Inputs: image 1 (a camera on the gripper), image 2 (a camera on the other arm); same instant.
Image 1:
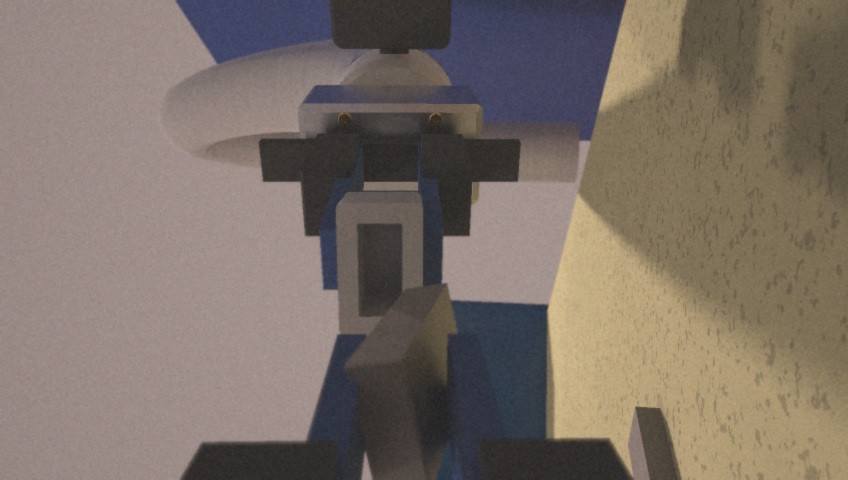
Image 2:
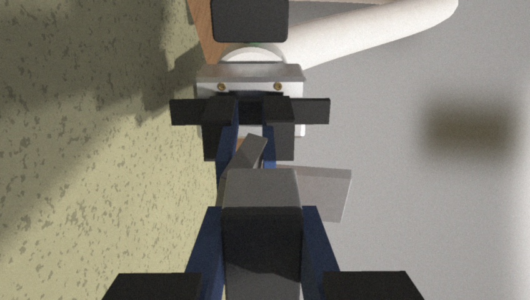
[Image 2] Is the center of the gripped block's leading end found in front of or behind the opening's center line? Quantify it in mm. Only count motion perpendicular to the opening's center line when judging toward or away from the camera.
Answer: behind, 10.0 mm
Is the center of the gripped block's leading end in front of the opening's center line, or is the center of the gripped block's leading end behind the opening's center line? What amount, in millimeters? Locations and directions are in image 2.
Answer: behind, 10.0 mm
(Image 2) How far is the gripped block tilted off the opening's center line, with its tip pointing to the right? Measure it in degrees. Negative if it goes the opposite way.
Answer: -13
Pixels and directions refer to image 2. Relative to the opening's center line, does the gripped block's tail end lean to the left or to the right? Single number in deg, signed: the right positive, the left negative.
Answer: 13
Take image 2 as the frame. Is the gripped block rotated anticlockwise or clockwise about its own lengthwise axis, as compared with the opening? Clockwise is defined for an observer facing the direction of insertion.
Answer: anticlockwise
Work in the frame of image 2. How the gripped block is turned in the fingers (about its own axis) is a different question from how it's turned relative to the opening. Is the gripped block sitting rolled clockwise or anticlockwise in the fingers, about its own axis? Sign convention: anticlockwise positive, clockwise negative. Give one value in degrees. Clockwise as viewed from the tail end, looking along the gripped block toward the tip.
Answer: 12
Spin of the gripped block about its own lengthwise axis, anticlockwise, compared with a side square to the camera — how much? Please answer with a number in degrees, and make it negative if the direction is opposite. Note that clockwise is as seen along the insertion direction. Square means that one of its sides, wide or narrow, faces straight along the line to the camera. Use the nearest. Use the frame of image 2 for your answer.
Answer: -14
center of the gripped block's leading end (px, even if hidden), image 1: [436, 333]
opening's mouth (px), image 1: [380, 270]
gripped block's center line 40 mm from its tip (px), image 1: [389, 426]
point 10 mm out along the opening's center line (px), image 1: [378, 282]
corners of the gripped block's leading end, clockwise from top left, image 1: [408, 290], [445, 284], [465, 376], [428, 380]
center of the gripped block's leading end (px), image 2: [227, 204]
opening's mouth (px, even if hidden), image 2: [262, 213]
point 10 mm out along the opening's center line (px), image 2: [262, 196]
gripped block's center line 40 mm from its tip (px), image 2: [253, 156]
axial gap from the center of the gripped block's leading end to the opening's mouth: 18.4 mm
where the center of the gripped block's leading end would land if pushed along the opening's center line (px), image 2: [222, 236]
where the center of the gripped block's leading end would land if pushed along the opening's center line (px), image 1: [433, 306]
